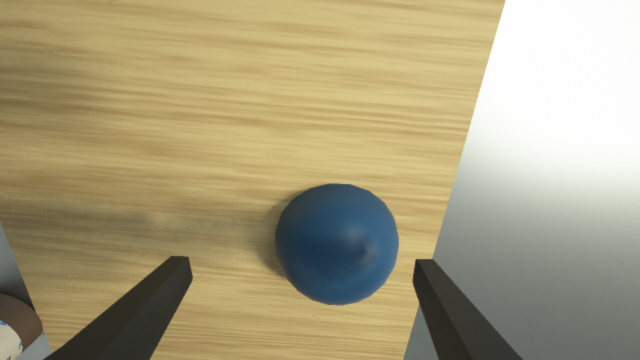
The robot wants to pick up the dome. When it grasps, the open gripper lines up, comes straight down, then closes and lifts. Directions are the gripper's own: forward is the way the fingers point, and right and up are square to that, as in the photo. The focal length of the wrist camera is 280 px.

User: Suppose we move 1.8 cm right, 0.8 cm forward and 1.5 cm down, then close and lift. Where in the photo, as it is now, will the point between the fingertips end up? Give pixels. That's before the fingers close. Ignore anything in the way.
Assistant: [340, 282]

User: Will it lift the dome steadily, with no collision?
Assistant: No.

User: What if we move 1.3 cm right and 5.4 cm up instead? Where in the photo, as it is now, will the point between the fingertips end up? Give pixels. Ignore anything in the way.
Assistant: [335, 145]
